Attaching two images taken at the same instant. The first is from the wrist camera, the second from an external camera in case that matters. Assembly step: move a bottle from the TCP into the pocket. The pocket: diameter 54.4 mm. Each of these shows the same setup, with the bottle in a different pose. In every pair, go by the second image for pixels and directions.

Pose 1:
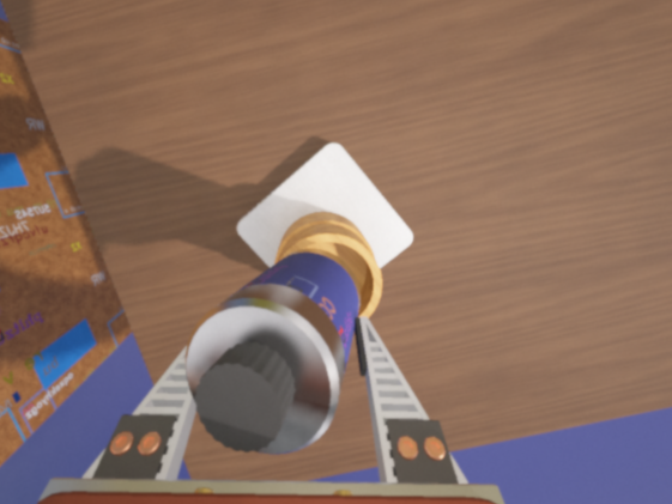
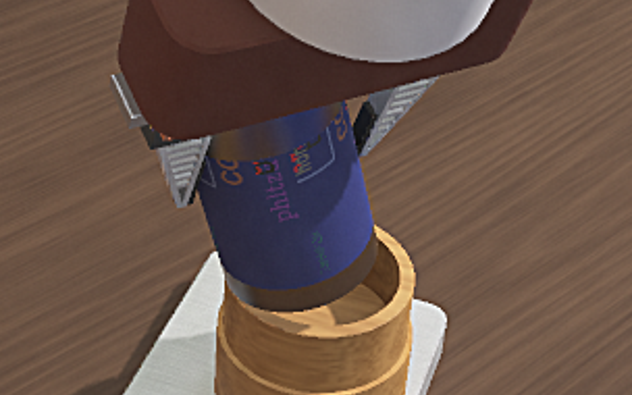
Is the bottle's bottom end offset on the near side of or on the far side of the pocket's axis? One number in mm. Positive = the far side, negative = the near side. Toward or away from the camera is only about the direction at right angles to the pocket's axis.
-5

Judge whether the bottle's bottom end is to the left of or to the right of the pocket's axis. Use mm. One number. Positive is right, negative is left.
-6

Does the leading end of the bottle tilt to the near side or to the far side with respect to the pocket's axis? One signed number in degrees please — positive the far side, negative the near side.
3

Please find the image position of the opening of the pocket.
(320, 269)

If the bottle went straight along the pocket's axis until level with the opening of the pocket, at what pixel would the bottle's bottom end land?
(300, 277)

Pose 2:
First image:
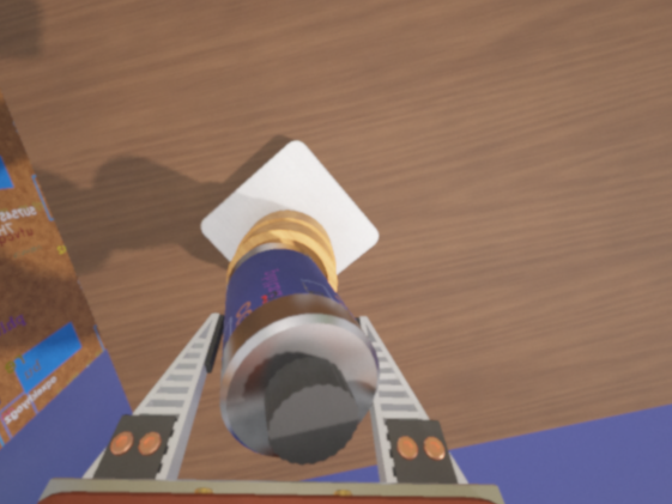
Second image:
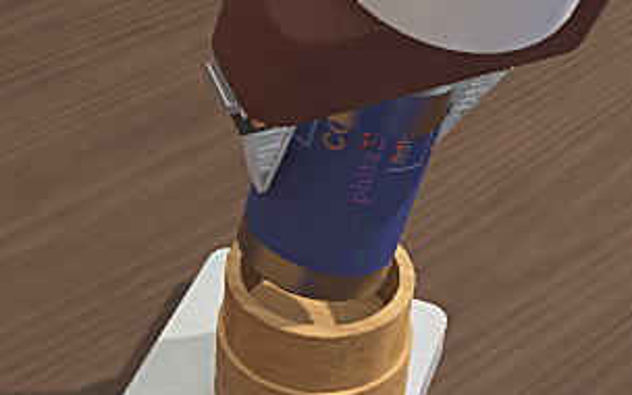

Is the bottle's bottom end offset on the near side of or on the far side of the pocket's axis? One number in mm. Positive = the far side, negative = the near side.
-1

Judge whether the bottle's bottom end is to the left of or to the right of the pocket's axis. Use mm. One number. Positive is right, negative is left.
-4

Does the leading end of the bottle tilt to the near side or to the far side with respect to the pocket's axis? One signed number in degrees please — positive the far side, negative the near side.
-6

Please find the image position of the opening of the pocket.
(320, 269)

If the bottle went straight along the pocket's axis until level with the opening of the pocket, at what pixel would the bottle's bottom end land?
(309, 270)

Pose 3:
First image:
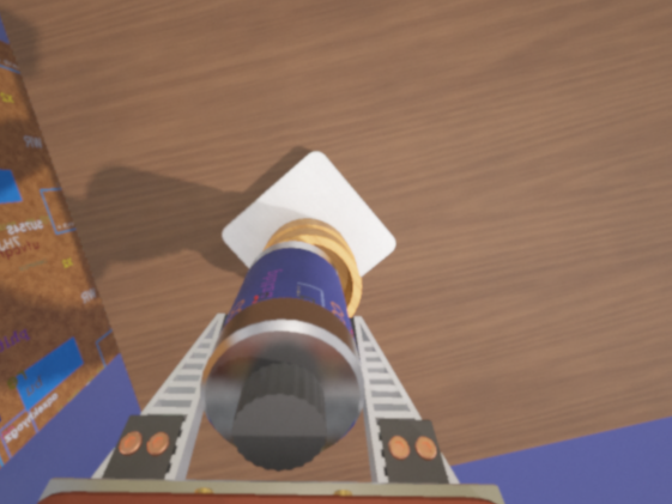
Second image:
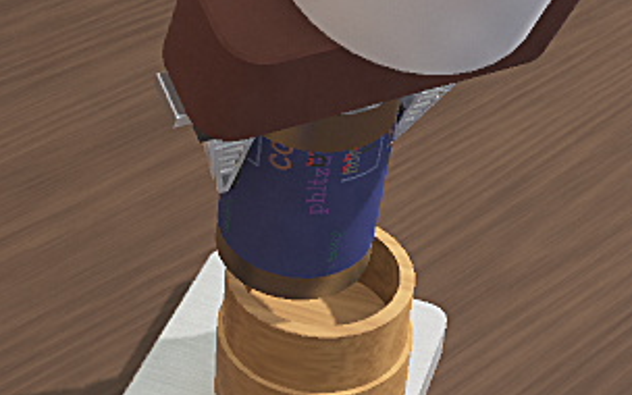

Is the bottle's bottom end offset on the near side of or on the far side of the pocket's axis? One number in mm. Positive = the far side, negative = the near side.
0

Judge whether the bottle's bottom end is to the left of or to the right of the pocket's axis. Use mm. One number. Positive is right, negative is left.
-10

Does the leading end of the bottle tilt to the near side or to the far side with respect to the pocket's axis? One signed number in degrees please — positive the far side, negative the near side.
4

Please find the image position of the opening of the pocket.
(320, 269)

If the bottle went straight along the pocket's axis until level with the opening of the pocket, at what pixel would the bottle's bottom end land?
(290, 266)

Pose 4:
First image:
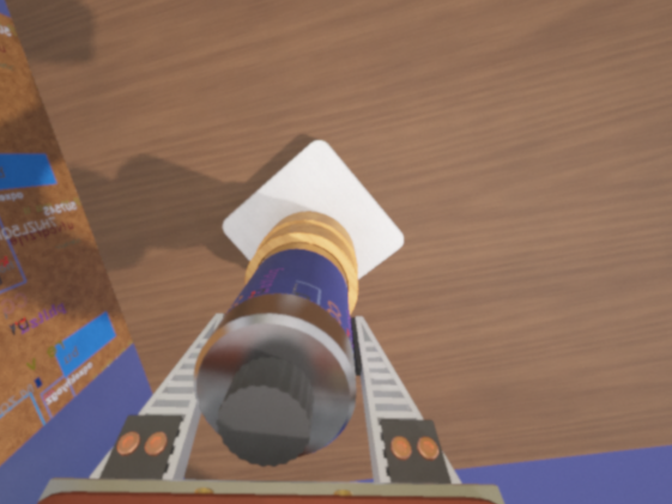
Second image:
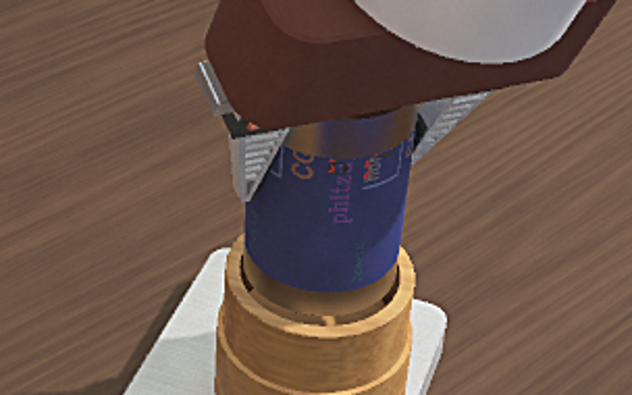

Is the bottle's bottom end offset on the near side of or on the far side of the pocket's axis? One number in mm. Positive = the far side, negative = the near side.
1

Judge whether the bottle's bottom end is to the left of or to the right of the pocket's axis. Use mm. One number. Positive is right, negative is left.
0

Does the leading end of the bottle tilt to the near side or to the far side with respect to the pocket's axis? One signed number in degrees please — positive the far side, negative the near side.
0

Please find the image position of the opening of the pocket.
(320, 269)

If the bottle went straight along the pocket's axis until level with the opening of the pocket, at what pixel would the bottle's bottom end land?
(319, 268)

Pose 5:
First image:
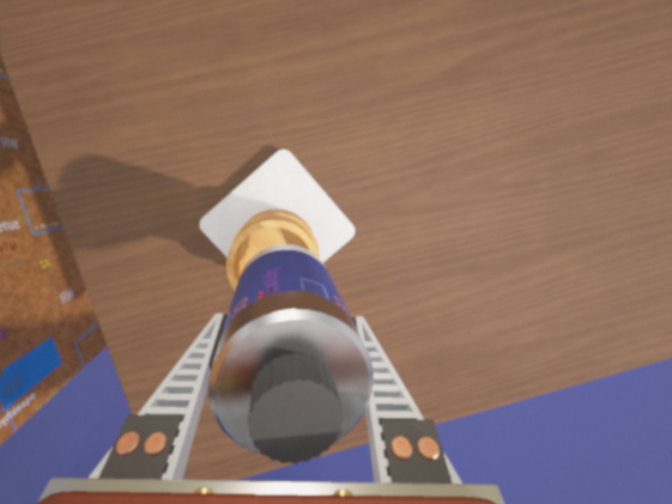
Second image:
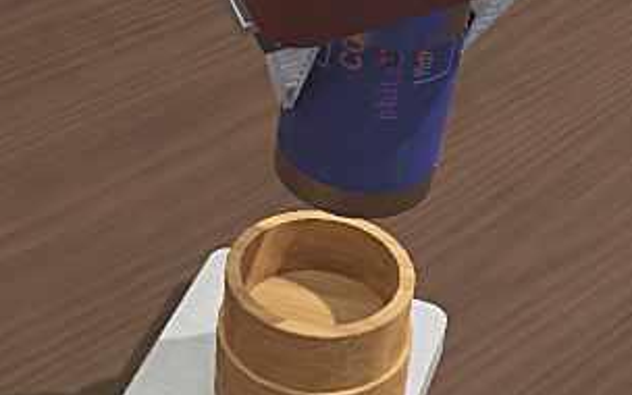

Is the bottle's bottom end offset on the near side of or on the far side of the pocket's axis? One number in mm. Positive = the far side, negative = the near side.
3

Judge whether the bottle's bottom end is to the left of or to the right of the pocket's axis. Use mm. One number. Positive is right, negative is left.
7

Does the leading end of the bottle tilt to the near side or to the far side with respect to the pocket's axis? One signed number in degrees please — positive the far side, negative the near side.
1

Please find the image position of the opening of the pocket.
(320, 269)

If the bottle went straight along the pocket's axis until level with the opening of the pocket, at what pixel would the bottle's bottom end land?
(342, 265)
